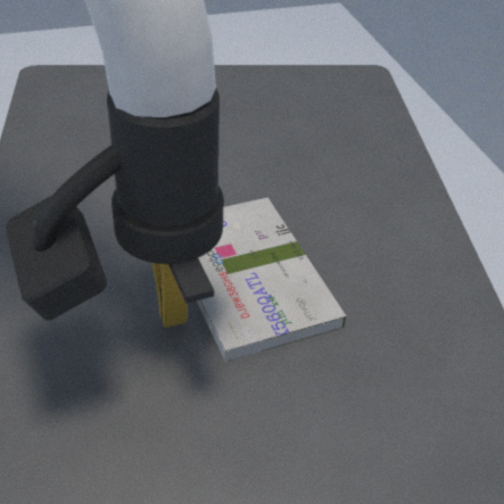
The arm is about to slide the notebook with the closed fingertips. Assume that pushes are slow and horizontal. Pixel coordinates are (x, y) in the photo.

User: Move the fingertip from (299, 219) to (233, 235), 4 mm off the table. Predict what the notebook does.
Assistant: It slides, and turns counterclockwise by about 25° (seen from above).

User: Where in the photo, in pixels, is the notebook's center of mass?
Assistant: (248, 271)

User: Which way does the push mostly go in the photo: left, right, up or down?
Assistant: left
